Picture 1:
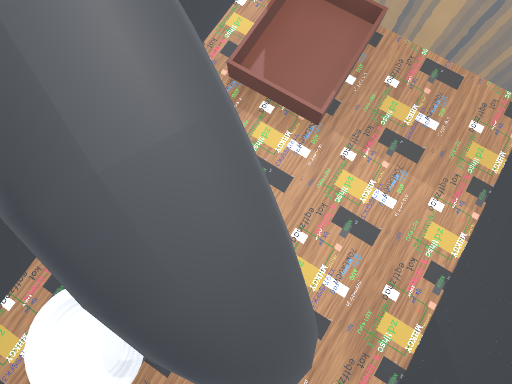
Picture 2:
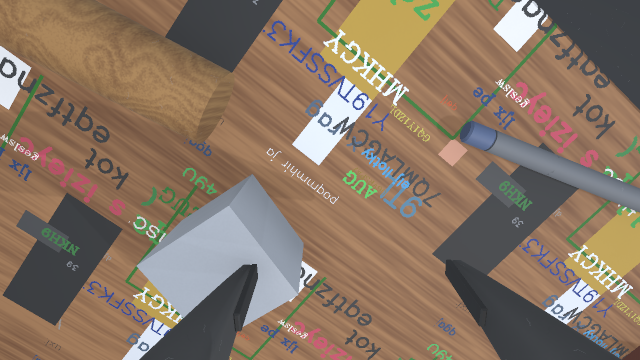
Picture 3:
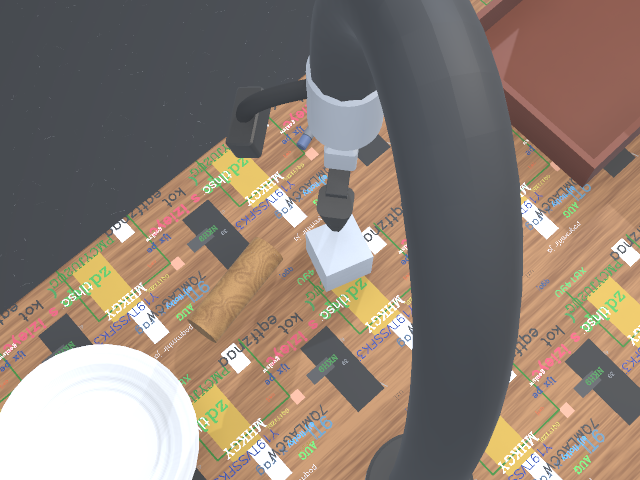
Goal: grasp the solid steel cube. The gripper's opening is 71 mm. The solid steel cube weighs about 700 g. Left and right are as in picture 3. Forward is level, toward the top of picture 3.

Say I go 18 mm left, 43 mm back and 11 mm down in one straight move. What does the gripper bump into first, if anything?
The solid steel cube
